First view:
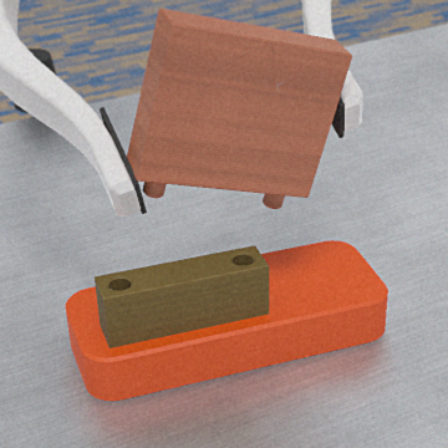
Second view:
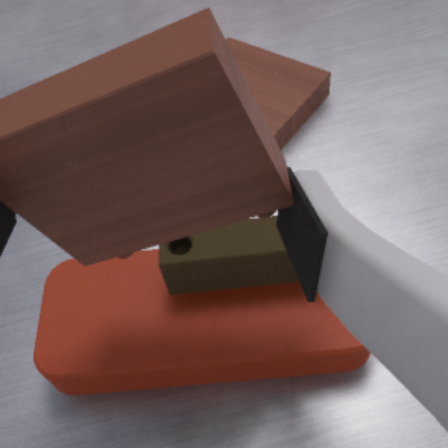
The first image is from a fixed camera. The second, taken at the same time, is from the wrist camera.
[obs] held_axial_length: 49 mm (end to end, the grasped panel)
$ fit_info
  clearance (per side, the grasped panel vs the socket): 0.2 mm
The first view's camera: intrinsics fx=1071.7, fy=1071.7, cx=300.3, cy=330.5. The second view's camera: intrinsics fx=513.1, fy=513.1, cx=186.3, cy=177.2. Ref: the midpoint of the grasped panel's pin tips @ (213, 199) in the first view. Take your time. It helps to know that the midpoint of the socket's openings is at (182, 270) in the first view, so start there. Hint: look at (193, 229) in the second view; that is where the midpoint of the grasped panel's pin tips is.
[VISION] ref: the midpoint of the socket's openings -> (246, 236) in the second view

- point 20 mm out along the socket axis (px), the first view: (178, 208)
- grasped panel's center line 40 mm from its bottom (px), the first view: (249, 65)
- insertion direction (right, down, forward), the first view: [-0.02, 0.80, 0.60]
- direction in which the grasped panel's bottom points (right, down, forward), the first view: [-0.28, 0.83, 0.48]
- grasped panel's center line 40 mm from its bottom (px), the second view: (101, 120)
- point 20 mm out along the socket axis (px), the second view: (240, 190)
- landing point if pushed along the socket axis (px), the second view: (202, 264)
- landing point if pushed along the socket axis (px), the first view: (215, 249)

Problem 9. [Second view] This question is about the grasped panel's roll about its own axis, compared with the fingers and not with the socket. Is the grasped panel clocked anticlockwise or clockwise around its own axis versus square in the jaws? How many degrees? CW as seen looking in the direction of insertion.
0 degrees

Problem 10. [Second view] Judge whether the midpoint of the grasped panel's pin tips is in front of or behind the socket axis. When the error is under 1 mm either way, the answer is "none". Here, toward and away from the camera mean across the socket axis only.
in front

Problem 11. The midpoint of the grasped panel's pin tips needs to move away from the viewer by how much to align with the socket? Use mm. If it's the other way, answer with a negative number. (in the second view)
6.3

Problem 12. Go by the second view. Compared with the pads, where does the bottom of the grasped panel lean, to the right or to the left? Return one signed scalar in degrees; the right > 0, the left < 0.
29

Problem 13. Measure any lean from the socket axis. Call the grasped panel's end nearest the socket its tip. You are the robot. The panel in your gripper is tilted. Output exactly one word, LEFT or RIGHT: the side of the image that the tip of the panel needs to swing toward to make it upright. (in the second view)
LEFT

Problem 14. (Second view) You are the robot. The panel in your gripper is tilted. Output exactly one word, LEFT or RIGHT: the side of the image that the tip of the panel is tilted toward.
RIGHT
